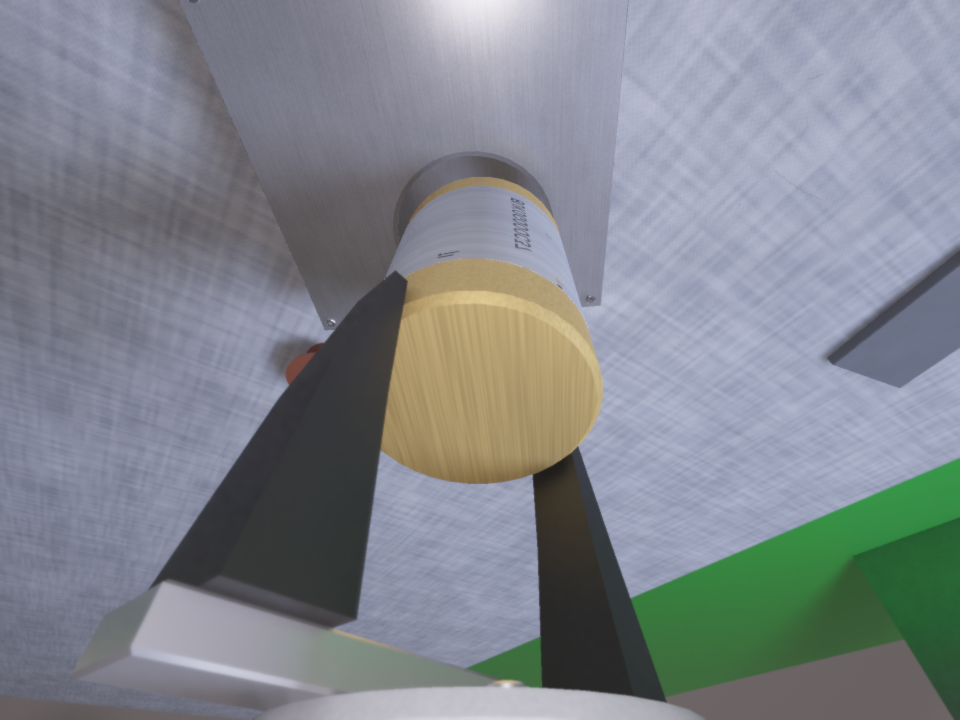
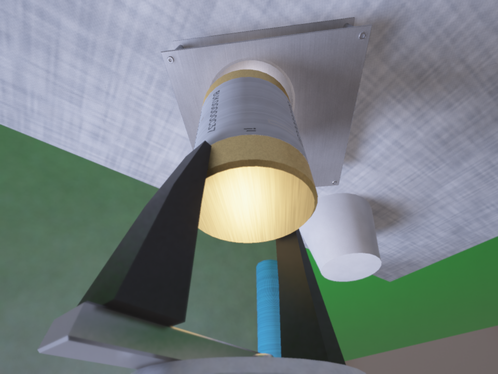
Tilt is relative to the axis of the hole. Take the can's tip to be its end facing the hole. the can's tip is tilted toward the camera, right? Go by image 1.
no

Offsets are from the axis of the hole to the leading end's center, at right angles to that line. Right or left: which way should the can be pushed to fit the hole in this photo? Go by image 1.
It should be pushed to the left.

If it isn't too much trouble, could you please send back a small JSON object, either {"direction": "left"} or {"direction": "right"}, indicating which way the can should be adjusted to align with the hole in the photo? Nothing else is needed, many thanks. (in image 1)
{"direction": "left"}

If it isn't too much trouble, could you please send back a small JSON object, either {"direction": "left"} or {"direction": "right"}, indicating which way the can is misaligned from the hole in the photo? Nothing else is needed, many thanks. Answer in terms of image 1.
{"direction": "right"}

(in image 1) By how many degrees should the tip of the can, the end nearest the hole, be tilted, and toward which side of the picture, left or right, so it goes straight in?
1.8° to the left

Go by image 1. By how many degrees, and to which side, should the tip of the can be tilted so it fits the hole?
1.8° to the left

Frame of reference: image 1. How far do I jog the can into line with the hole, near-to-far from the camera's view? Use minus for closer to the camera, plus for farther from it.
-1 mm

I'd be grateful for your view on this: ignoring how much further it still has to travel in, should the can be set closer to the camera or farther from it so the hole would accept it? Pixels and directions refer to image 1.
closer

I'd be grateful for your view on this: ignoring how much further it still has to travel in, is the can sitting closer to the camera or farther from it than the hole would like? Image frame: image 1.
farther
